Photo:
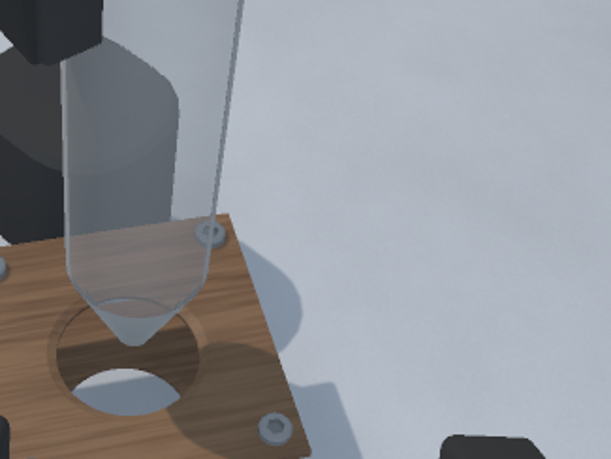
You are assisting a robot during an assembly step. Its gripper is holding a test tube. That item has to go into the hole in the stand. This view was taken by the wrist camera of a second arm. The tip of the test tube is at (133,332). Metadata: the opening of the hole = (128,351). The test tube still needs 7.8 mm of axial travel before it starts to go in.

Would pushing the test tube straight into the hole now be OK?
Yes. It's lined up and straight, so guide it straight in.
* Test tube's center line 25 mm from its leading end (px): (138,247)
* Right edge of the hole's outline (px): (199,354)
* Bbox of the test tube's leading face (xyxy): [117, 319, 149, 346]
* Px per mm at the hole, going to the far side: 4.4
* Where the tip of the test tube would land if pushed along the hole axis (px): (132,355)
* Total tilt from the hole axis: 0 deg
